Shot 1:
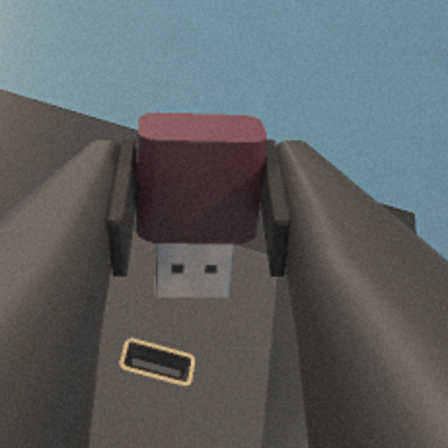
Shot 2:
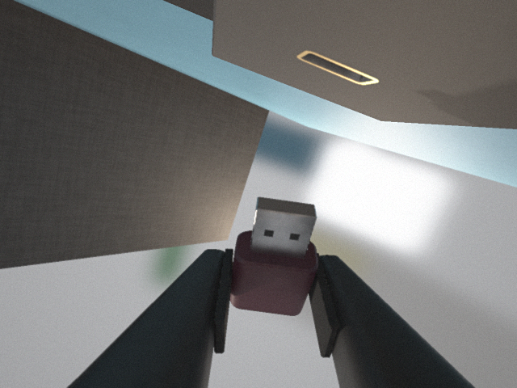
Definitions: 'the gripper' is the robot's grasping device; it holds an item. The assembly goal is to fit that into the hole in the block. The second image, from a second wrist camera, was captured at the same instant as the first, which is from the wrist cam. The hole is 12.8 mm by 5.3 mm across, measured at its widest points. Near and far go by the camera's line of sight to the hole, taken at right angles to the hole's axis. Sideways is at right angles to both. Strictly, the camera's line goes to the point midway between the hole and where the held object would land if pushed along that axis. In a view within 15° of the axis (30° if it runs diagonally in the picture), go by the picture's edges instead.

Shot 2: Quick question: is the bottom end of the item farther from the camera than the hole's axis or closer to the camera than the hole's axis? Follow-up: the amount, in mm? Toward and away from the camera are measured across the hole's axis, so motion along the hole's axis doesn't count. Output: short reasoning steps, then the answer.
Shot 2: tip at (286, 206), hole at (337, 68)
Shot 1: tip at (191, 289), hole at (157, 361)
Let g be the gap along the axis, d the offset away from shot 2's camera, and s the offset to the right in shot 2
s ≈ -0.1 mm
In shot 2 it looks 25.9 mm out along the axis: 0.97 g + 0.25 d = 25.9
In shot 1 it looks 12.7 mm out along the axis: 0.47 g + 0.74 d - 0.48 s = 12.7
Solving: g = 26.7 mm, d = 0.2 mm
Answer: farther, 0.2 mm
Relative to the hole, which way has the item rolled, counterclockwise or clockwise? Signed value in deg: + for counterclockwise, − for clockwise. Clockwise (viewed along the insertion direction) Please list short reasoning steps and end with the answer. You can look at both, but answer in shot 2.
Across its tip, its midline runs from (256, 202) to (316, 210)
Matched to the hole, that would run from (256, 205) to (315, 207)
So it's rolled about 9° counterclockwise
Answer: +9
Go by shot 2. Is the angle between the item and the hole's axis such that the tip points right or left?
left
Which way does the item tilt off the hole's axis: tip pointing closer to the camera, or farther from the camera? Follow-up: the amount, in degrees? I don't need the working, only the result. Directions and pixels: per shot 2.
closer, 23 deg
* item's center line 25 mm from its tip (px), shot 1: (200, 152)
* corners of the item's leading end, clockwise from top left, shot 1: (155, 281), (226, 281), (229, 298), (155, 297)
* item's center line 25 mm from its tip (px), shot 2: (268, 284)
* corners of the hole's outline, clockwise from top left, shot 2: (300, 57), (310, 52), (375, 80), (360, 83)
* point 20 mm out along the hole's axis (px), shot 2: (298, 175)
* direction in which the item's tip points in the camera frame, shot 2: [0.12, -0.81, -0.57]
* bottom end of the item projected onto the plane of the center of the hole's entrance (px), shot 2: (336, 69)
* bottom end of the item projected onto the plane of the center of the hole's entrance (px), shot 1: (158, 360)
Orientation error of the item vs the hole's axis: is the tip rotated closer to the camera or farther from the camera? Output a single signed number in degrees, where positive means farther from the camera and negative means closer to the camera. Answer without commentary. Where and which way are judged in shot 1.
-17
